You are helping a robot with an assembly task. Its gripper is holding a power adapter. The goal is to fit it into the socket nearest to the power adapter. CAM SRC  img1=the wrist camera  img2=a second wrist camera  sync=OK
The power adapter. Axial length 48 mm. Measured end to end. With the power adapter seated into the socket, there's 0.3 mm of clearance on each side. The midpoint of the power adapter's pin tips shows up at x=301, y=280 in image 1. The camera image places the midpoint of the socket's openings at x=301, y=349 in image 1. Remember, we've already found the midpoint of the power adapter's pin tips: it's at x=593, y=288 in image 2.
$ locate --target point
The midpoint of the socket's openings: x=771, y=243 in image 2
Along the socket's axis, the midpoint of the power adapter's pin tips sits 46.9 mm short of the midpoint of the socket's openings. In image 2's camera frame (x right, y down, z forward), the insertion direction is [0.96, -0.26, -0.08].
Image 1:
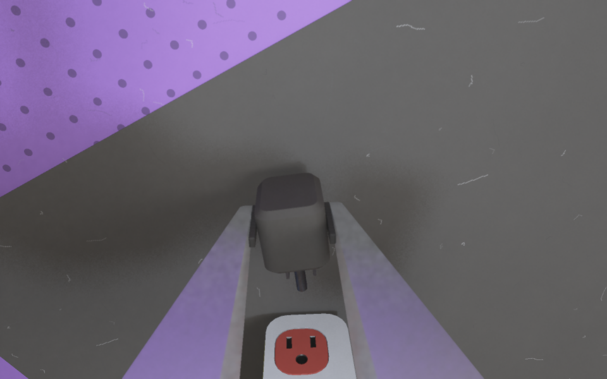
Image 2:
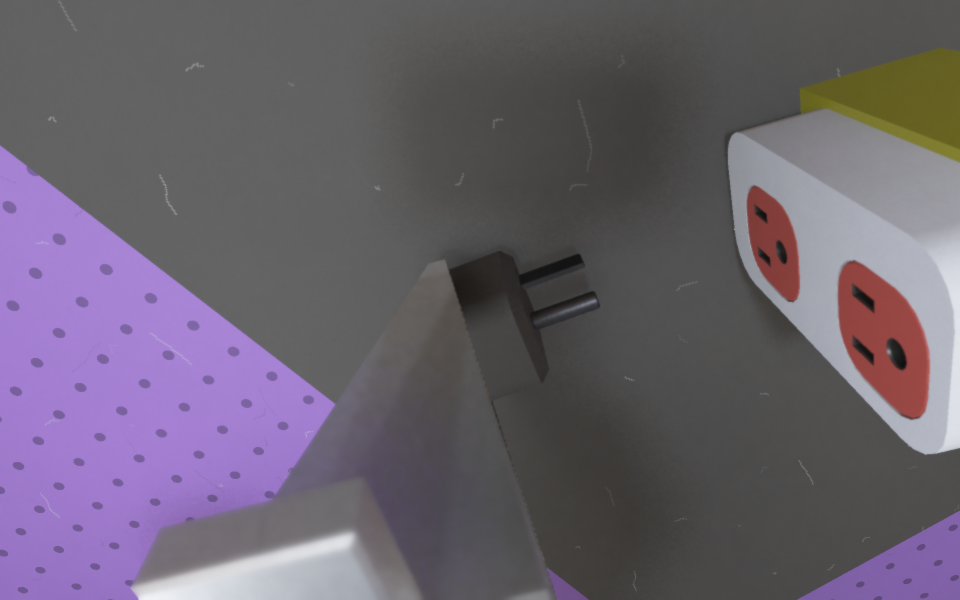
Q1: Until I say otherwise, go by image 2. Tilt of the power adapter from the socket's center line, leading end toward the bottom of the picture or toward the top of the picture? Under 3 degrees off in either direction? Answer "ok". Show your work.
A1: Leading end at x=593, y=288
30 mm back along its center line: x=486, y=326
If it were straight, that would be at x=482, y=318
The difference has a component of 8.8 px toward the bottom of the picture
At about 3.75 px/mm, that's 8.8 / 3.75 = 2.3 mm
Its back end leans asin(2.3 / 30) = 4° that way, so its leading end points toward the top of the picture
Answer: Up
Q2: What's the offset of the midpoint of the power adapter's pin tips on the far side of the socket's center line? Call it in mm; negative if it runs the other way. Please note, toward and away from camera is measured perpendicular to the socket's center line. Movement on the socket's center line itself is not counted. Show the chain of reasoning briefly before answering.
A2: Image 2: leading end at x=593, y=288, socket at x=771, y=243
Image 1: leading end at x=301, y=280, socket at x=301, y=349
Let g be the gap along the axis, d the offset away from image 2's camera, and s the offset downward in image 2
s ≈ -0.6 mm
In image 2 it looks 43.7 mm out along the axis: 0.94 g + 0.33 d = 43.7
In image 1 it looks 1.3 mm across the axis (right is positive): -0.5 d - 0.87 s = 1.3
Solving: g = 47.0 mm, d = -1.6 mm
Answer: -1.6
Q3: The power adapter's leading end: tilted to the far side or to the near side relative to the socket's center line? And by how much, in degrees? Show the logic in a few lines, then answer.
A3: If it were straight, the power adapter would be seen about 85° from end-on
It's seen about 88° from end-on
Its back end leans 88 - 85 = 3° to the far side, so its leading end points to the near side
Answer: Near side, 3 degrees
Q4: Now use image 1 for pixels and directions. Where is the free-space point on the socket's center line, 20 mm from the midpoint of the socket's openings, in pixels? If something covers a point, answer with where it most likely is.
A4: x=300, y=321
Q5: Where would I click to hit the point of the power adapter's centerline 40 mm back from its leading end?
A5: x=290, y=206
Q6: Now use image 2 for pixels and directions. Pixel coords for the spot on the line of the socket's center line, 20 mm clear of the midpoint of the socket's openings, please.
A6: x=694, y=263
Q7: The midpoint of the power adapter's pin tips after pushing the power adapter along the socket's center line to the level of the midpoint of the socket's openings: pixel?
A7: x=772, y=240
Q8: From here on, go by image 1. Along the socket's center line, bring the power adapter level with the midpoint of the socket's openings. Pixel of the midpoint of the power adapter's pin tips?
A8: x=303, y=351
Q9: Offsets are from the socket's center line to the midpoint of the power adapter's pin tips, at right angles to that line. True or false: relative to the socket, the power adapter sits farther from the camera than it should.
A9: False
